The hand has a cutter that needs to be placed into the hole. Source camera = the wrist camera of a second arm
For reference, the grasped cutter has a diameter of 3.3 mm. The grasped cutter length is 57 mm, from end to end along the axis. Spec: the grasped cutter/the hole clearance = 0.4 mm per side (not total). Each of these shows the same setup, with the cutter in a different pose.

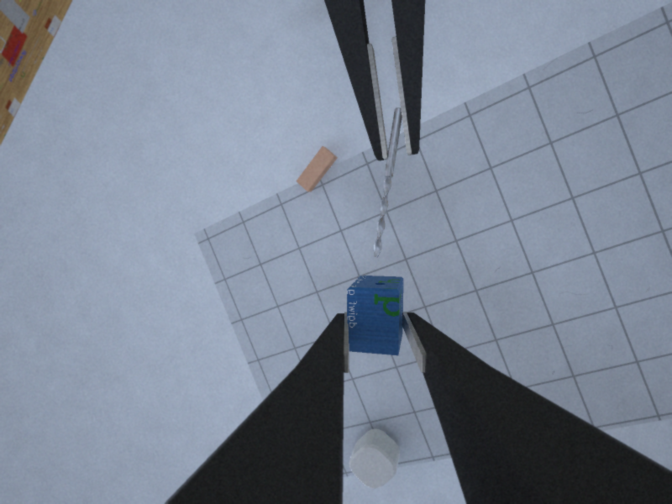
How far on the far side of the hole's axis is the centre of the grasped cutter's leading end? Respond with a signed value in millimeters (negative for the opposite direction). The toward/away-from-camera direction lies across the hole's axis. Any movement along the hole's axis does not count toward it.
-2.2
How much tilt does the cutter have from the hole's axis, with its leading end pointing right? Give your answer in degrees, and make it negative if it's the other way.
-8.5
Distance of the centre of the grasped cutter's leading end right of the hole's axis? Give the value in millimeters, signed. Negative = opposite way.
-1.6
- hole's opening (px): (380, 283)

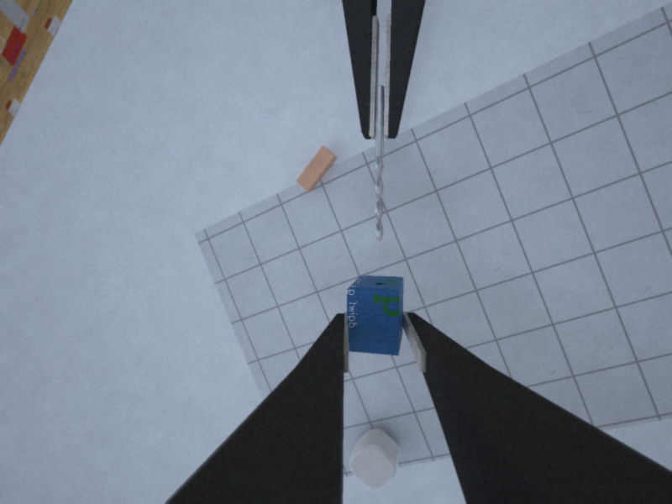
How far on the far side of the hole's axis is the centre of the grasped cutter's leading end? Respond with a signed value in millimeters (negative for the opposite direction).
-5.2
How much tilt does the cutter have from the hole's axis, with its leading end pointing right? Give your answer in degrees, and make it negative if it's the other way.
0.1
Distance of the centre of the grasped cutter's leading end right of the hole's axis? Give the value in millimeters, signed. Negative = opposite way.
-0.4
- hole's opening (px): (380, 283)

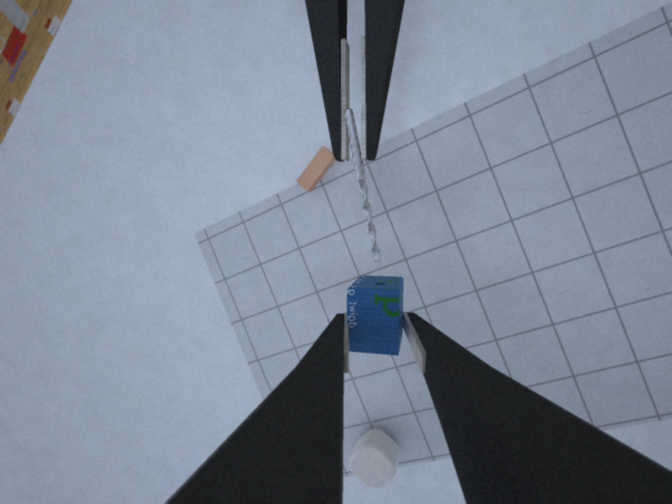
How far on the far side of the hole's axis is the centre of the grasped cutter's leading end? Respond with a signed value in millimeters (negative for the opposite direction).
-9.0
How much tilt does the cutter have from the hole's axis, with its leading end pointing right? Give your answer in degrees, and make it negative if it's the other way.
11.1
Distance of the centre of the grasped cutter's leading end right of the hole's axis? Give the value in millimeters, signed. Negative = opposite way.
-0.9
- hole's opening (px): (380, 283)

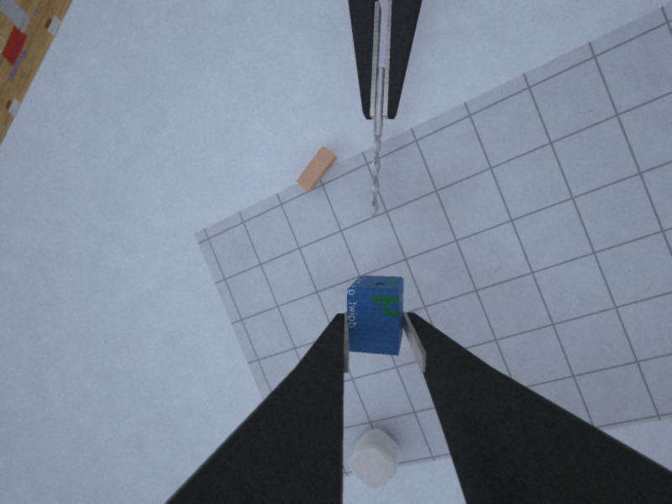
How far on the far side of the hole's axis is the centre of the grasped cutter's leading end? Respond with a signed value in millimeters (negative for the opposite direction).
3.3
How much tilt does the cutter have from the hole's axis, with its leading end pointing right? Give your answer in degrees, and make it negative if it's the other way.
-2.6
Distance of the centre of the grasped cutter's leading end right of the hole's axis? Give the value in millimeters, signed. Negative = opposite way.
-2.6
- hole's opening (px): (380, 283)

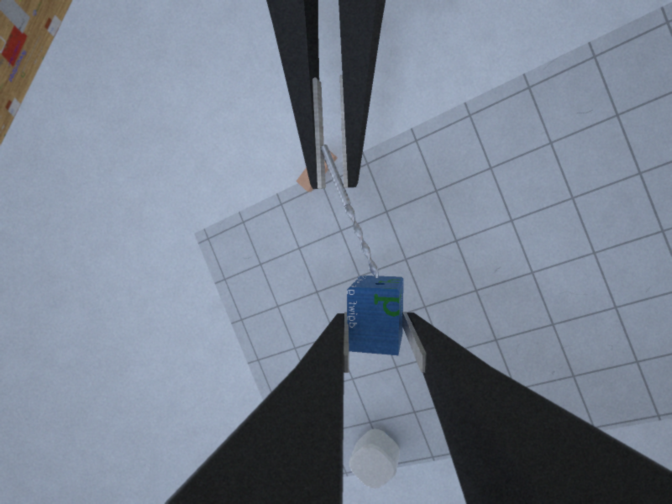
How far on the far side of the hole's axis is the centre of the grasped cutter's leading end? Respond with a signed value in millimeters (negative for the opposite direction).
-1.2
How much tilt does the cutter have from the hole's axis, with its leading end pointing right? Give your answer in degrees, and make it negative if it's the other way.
22.4
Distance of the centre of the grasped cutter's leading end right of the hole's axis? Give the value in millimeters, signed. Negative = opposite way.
-1.2
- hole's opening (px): (380, 283)

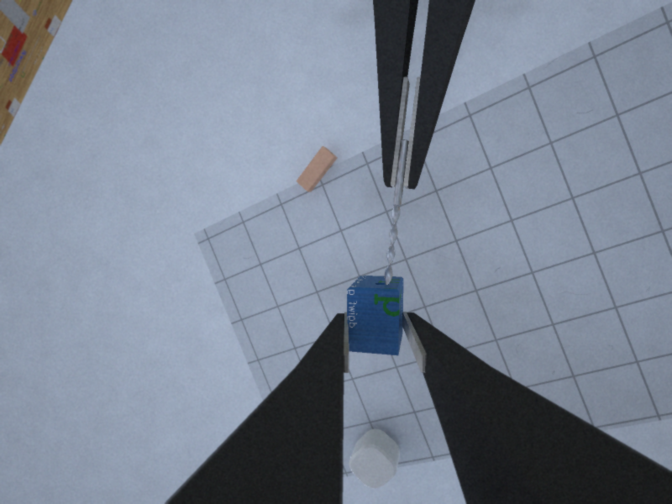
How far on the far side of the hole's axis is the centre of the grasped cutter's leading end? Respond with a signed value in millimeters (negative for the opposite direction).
-2.0
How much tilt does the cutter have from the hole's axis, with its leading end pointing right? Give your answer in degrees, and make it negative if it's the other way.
-6.5
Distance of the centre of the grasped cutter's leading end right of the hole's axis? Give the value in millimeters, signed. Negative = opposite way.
2.9
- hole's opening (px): (380, 283)

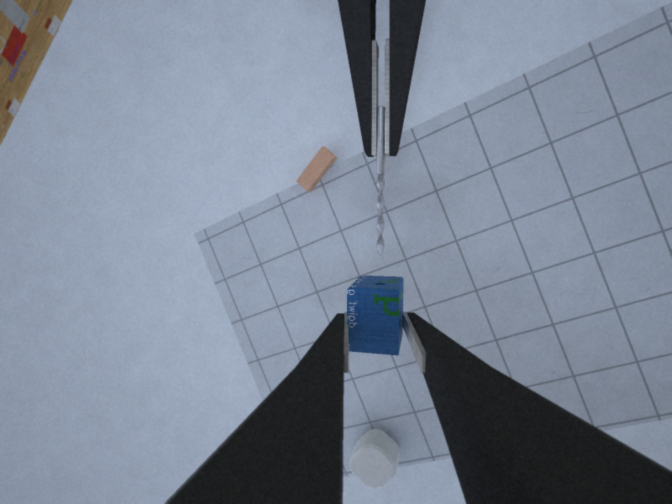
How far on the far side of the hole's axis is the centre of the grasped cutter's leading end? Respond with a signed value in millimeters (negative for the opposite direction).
0.0
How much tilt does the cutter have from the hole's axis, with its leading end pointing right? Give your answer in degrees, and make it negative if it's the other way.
0.0
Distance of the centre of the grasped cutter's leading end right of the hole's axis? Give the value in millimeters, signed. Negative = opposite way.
0.0
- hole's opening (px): (380, 283)

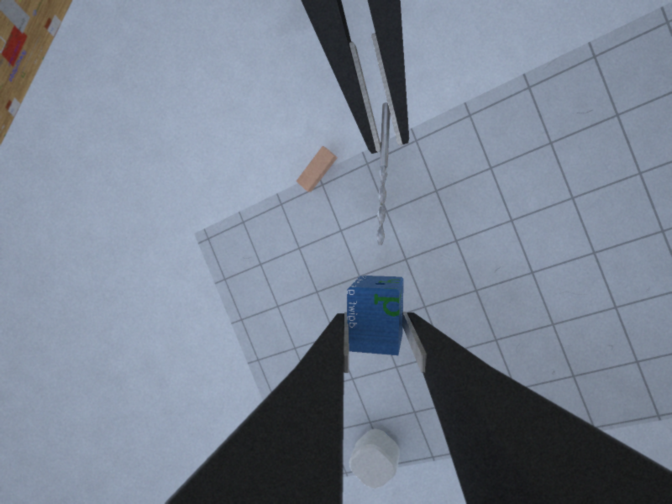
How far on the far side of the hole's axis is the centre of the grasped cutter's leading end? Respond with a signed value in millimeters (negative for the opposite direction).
0.0
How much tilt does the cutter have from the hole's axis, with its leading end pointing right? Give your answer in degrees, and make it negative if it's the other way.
-2.2
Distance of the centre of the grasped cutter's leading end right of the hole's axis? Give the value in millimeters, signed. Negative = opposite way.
0.0
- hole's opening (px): (380, 283)
